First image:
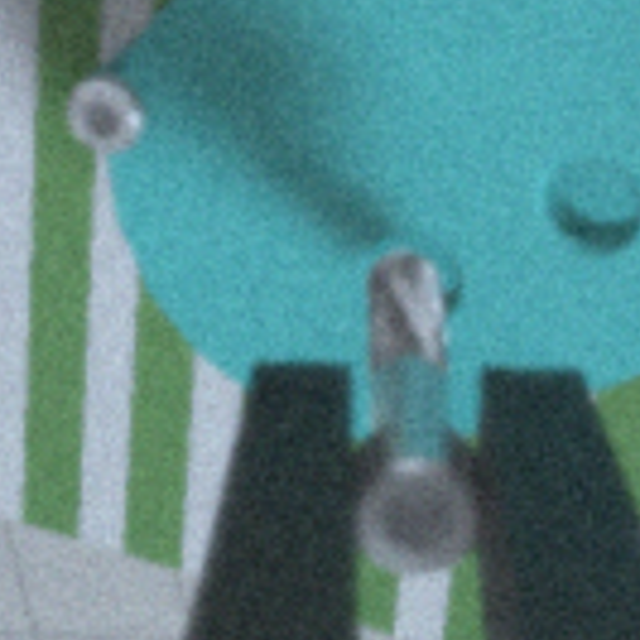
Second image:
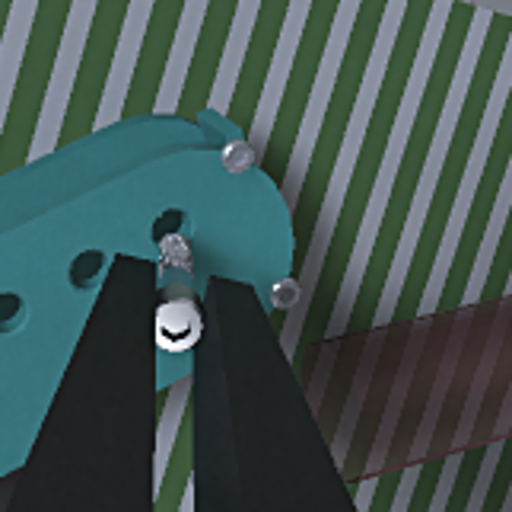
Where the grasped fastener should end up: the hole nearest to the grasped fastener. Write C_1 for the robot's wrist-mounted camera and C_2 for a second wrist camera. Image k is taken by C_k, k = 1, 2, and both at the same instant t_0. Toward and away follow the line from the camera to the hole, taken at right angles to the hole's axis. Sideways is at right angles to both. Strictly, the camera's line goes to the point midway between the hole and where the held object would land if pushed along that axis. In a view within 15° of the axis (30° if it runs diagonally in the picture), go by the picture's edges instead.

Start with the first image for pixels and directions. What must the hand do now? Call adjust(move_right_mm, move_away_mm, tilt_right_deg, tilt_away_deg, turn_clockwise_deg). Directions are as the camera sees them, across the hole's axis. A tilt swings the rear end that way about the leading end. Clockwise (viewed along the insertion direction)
adjust(0.3, 1.6, -17, 12, 0)
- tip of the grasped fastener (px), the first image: (402, 282)
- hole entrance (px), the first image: (411, 278)
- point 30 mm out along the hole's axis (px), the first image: (246, 512)
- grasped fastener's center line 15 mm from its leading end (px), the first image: (409, 395)
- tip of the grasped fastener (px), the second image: (175, 247)
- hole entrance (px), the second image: (173, 230)
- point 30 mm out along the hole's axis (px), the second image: (250, 311)
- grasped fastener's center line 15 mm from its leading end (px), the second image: (175, 284)
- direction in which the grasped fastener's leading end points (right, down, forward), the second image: [0.00, -0.18, 0.98]
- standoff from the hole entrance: 3.4 mm
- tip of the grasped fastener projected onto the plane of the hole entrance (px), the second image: (168, 239)
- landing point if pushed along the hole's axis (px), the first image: (418, 259)
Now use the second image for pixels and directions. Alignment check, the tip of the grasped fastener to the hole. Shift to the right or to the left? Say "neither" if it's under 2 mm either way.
neither
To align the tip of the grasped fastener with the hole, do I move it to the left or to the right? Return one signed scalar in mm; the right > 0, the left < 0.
1.6
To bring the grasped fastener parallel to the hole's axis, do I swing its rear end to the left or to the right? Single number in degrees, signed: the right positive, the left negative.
14
